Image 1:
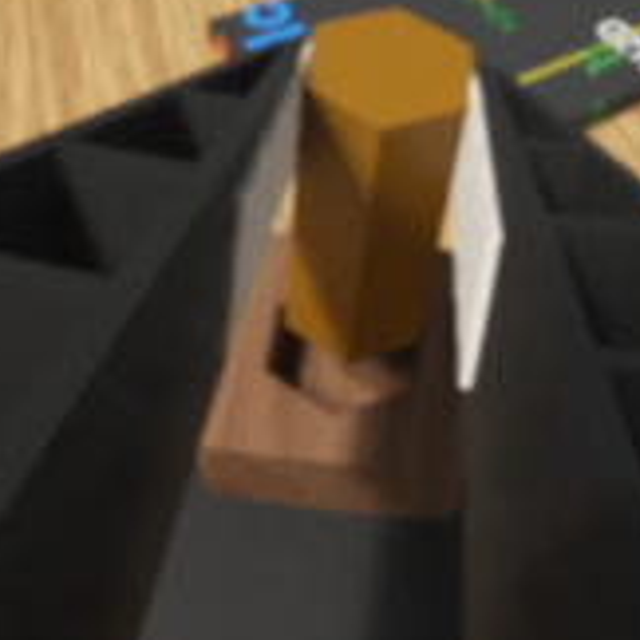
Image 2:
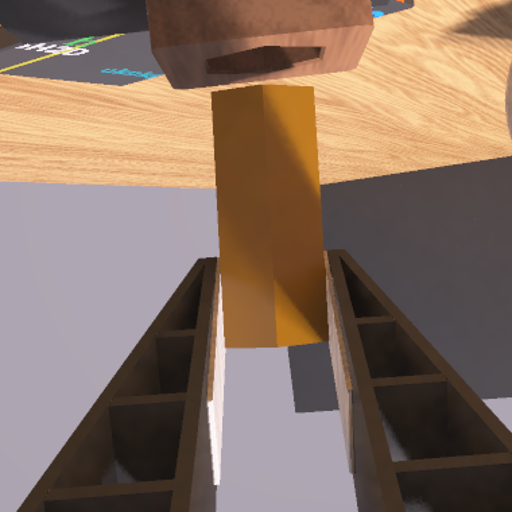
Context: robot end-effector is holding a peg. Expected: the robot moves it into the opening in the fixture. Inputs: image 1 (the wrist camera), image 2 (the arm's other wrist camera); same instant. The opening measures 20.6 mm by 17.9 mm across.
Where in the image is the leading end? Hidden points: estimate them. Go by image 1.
(355, 304)
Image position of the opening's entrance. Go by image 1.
(344, 343)
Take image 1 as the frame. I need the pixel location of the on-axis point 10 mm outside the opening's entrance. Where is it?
(345, 296)
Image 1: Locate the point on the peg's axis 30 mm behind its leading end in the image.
(379, 133)
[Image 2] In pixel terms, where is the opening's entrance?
(264, 60)
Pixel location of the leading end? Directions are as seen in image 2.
(262, 94)
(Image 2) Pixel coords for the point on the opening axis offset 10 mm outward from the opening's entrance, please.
(272, 123)
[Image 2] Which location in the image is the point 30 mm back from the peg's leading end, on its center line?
(273, 281)
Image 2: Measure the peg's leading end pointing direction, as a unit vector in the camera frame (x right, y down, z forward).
[-0.06, -1.00, 0.08]
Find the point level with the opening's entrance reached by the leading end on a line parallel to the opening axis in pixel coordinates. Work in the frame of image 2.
(259, 64)
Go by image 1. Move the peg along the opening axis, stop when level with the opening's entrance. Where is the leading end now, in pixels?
(354, 326)
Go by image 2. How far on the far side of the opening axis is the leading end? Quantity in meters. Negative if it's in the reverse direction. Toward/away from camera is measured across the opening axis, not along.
+0.0028
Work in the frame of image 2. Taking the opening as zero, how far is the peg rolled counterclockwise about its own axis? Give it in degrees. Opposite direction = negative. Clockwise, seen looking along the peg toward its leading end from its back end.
0
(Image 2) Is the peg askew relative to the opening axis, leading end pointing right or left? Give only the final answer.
right
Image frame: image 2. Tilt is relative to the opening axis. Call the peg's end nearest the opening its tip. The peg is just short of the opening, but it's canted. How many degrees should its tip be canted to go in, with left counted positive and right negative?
+4°
